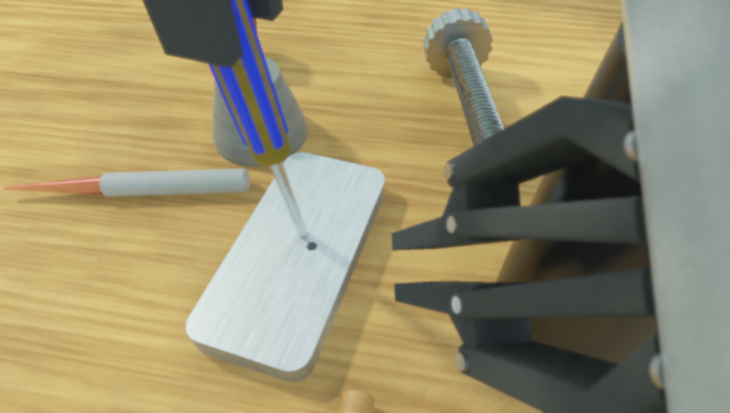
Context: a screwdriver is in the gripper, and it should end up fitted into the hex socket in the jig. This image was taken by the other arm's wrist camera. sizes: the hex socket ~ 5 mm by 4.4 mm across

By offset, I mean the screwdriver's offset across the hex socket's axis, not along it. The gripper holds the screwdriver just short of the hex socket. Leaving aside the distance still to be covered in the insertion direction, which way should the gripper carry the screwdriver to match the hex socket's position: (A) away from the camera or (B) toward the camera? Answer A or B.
B
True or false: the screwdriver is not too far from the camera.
False
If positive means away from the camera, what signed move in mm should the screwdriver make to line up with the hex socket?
-7 mm
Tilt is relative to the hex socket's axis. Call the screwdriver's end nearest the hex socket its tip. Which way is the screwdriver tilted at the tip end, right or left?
Right
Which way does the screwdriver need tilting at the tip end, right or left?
Left
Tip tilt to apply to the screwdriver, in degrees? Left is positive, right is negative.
+5°
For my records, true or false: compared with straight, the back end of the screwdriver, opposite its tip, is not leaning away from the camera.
True
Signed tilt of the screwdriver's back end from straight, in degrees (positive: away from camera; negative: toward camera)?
-4°
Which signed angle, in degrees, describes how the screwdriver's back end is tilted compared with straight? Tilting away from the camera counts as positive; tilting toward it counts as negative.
-4°
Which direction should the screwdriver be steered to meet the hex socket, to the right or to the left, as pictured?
It should be steered to the right.
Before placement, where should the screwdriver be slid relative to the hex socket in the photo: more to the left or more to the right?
It should be slid more to the right.
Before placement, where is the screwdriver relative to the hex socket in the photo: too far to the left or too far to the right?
It's too far to the left.
